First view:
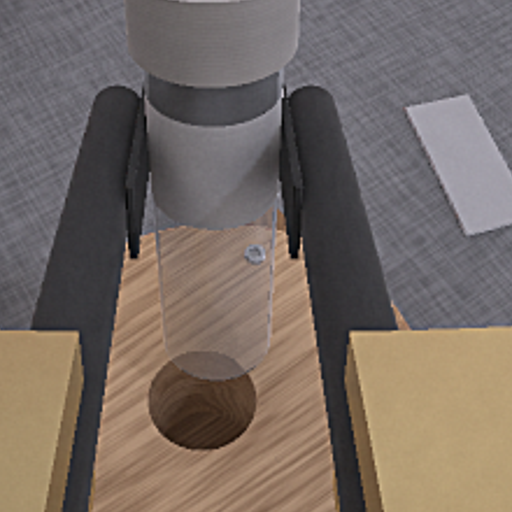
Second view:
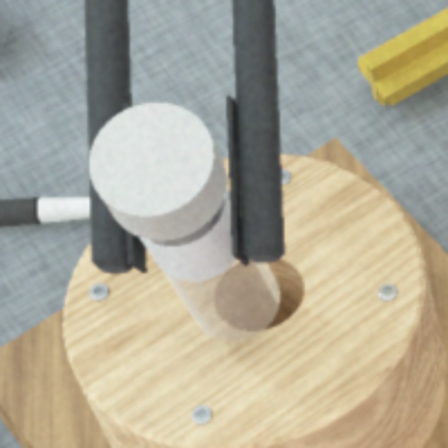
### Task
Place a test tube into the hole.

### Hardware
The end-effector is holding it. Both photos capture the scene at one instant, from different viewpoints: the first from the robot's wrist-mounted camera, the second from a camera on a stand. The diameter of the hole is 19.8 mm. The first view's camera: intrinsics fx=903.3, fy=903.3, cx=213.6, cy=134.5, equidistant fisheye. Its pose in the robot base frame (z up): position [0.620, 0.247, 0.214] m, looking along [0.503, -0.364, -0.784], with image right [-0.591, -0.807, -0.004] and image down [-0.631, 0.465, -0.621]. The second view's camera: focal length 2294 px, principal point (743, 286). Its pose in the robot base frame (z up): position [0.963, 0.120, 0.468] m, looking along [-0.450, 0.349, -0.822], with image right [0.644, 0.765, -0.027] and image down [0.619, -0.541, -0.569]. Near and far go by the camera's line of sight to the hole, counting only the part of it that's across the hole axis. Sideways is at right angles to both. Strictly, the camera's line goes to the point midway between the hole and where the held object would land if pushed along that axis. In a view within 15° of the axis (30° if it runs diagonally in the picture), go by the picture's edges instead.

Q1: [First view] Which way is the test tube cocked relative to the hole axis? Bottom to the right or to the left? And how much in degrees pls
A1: 0°

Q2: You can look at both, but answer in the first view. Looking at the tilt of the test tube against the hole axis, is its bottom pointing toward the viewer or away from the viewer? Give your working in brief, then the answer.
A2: If it were straight, the test tube would be seen about 25° from end-on
It's seen about 39° from end-on
Its tail end leans 39 - 25 = 14° away from the viewer, so its bottom points toward the viewer
Answer: toward

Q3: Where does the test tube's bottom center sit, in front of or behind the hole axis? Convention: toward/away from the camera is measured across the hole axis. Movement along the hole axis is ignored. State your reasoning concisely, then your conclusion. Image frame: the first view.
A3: The first view: bottom at (216, 341), hole at (202, 399)
The second view: bottom at (236, 301), hole at (259, 293)
Let g be the gap along the axis, d the offset away from the first view's camera, and s the offset to the right in the first view
s ≈ 2.9 mm
In the first view it looks 10.3 mm out along the axis: 0.37 g + 0.93 d - 0.02 s = 10.3
In the second view it looks 0.0 mm out along the axis: 0.6 g - 0.76 d + 0.24 s = 0.0
Solving: g = 8.6 mm, d = 7.7 mm
Answer: behind
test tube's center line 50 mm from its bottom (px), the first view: (213, 113)
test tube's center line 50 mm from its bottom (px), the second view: (182, 210)
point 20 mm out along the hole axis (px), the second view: (240, 239)
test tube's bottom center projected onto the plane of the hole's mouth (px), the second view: (244, 324)
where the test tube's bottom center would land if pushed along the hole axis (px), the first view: (217, 361)
